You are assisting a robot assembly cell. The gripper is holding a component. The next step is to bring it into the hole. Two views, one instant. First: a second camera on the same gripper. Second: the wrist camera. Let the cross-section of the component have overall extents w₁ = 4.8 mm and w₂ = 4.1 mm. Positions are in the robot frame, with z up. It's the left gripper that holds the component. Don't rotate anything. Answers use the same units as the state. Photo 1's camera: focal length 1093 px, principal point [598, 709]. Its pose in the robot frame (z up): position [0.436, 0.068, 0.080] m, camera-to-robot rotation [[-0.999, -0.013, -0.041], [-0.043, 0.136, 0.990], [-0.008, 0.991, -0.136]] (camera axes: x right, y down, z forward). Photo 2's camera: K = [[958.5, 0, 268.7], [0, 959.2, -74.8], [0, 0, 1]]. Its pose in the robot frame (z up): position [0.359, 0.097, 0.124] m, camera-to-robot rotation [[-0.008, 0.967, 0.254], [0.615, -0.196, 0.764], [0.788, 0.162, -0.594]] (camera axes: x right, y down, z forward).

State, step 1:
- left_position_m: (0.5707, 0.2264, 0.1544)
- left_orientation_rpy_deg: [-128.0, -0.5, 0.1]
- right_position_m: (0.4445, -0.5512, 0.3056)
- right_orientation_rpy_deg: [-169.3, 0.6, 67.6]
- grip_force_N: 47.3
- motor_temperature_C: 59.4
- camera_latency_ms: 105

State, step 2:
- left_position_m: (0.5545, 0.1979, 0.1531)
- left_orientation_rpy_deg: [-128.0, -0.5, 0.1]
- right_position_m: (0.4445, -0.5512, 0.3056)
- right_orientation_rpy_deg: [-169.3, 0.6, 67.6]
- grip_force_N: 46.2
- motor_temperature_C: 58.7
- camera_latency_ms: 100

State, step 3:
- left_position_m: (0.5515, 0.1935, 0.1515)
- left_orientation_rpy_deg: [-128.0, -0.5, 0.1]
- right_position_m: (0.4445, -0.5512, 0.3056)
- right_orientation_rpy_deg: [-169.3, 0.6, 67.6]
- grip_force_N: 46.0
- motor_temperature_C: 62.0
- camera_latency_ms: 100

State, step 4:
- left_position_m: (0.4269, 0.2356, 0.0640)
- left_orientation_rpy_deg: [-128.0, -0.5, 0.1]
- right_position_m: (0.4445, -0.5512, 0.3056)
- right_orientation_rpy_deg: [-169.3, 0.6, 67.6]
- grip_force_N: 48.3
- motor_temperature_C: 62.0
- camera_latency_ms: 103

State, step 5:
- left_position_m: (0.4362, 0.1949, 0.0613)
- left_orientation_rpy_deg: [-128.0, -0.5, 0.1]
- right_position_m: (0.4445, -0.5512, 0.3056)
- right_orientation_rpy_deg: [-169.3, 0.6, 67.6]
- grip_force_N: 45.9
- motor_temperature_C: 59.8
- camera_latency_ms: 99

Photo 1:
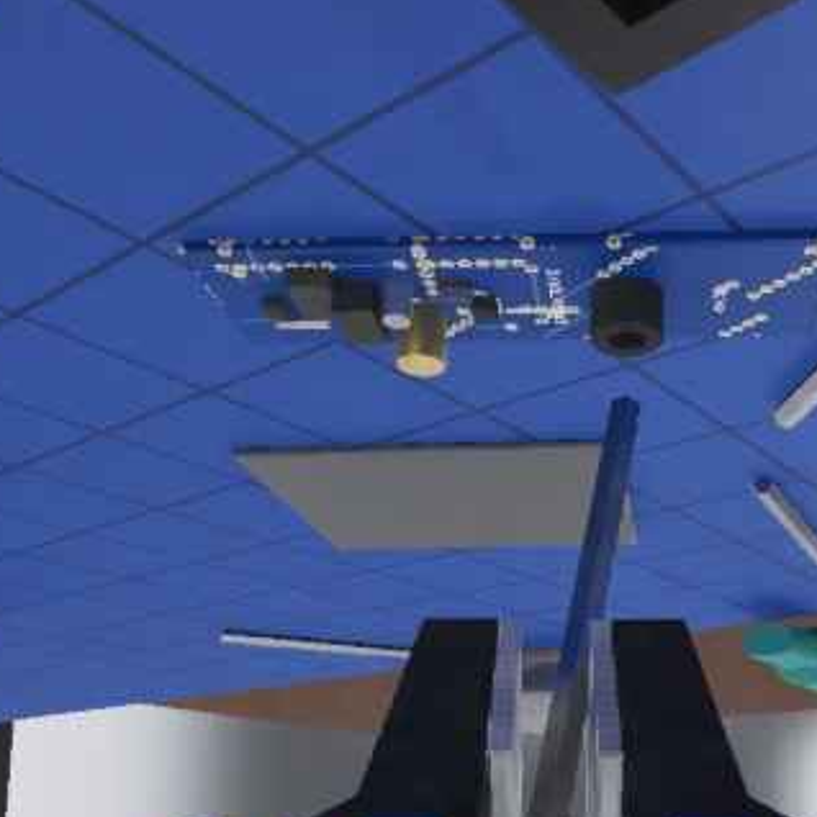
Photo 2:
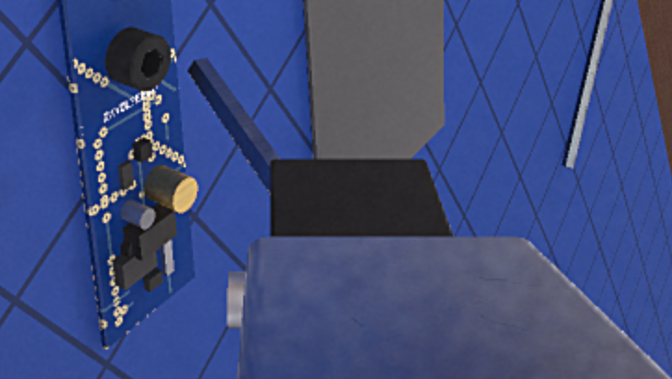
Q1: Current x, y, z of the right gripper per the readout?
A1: (0.4445, -0.5512, 0.3056)
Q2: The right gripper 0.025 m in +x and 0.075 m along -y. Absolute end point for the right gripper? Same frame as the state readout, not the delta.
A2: (0.4695, -0.6262, 0.3056)
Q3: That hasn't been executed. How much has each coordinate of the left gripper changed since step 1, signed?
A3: (-0.1345, -0.0315, -0.0931)
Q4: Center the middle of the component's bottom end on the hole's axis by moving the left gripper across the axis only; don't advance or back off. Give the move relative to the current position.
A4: (0.0001, -0.0036, 0.0000)
